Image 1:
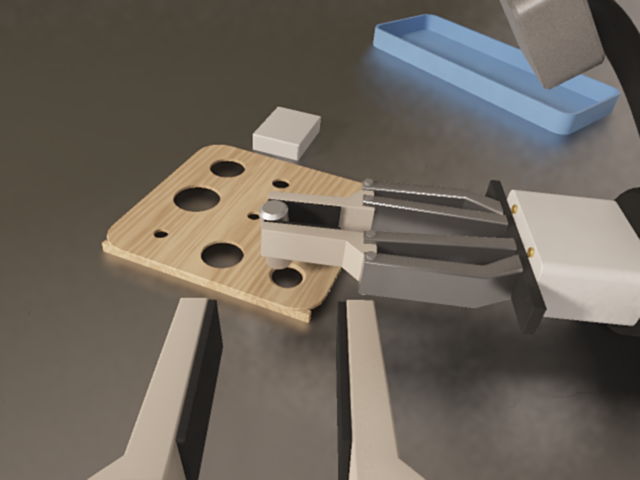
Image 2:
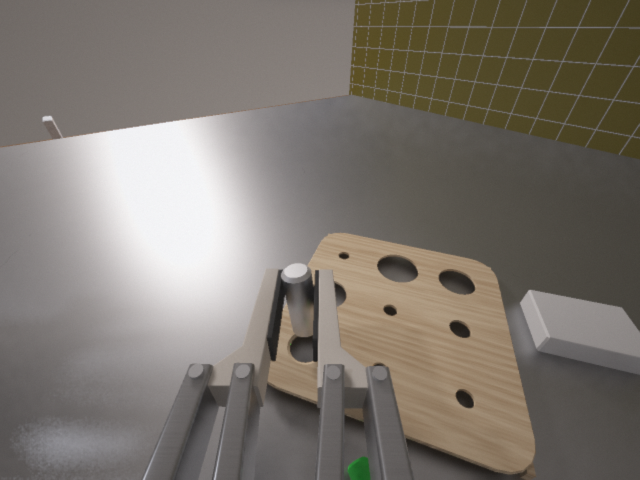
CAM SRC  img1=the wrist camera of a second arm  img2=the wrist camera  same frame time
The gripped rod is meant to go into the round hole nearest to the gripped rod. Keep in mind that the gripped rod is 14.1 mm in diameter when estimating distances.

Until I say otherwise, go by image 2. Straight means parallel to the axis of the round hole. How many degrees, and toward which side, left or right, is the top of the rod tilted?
6 degrees, left
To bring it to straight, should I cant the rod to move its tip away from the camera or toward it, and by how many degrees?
Tip away from the camera, 7°
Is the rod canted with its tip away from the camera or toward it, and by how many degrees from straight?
Tip toward the camera, 7°
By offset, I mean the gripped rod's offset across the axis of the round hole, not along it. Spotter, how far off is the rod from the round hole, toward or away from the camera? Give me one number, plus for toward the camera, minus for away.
-5 mm
